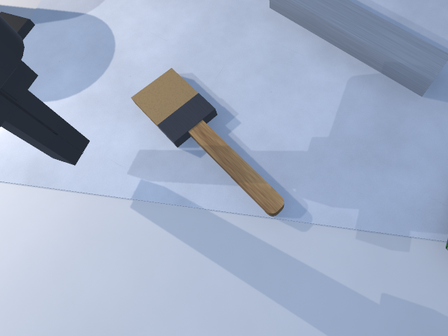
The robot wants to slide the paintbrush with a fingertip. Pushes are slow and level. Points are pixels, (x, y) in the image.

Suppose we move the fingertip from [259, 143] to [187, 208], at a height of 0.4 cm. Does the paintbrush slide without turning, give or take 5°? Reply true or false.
false
